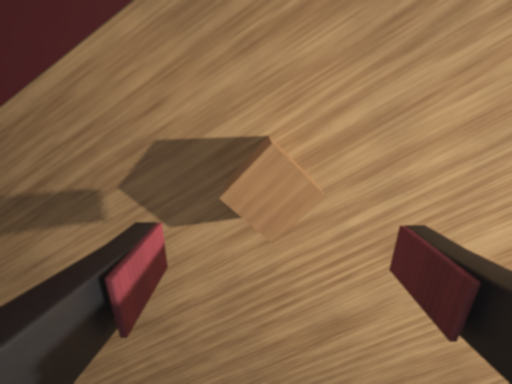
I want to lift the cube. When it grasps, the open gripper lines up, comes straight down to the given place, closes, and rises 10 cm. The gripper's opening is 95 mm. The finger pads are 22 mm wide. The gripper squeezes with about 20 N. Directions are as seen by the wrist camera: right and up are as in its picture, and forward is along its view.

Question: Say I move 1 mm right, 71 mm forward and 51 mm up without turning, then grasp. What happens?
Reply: It slips out as the fingers close.

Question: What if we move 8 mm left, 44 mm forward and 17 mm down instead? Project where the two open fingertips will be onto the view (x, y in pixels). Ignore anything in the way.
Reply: [180, 256] and [336, 257]

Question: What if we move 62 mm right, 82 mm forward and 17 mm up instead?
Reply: [287, 199] and [410, 200]

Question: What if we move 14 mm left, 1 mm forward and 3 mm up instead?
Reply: [133, 236] and [358, 239]

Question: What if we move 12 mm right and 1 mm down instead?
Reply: [194, 247] and [422, 250]

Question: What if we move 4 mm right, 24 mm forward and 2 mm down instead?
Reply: [191, 237] and [373, 239]
